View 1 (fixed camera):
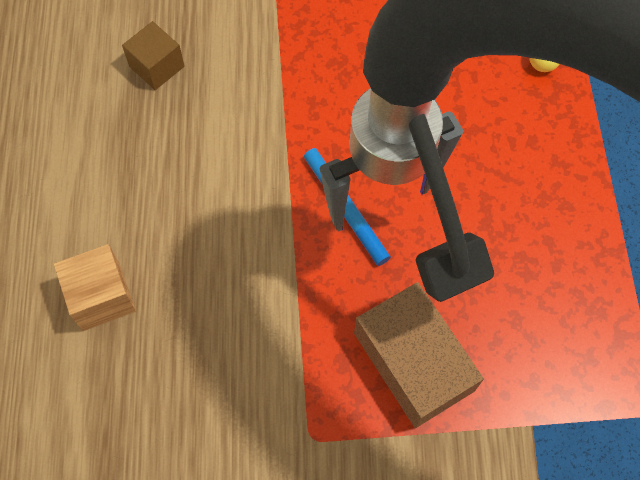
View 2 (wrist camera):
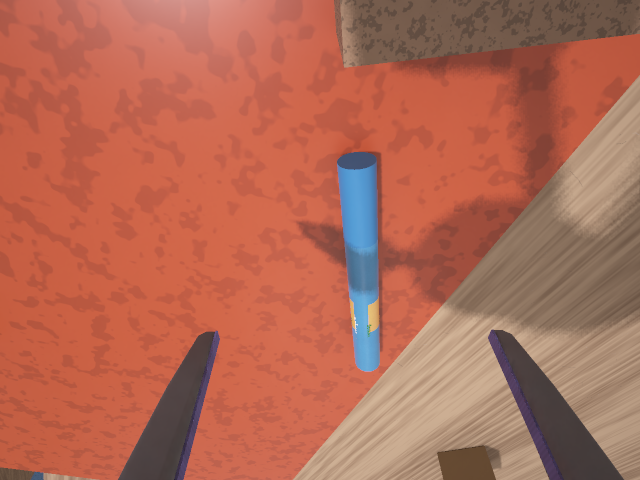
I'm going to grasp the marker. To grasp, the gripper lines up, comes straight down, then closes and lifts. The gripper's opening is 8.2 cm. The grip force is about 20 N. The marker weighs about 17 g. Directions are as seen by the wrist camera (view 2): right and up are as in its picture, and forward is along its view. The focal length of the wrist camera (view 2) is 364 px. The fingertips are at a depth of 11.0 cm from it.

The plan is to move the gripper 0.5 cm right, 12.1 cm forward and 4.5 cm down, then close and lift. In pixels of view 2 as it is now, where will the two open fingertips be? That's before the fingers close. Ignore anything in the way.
(279, 356) and (408, 355)

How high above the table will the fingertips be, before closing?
0.8 cm

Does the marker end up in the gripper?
Yes.

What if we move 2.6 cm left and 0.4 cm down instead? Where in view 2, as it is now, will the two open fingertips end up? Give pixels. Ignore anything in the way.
(131, 347) and (402, 346)

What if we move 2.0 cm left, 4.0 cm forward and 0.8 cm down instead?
(198, 329) and (397, 328)

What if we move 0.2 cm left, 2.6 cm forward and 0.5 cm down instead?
(233, 329) and (452, 328)
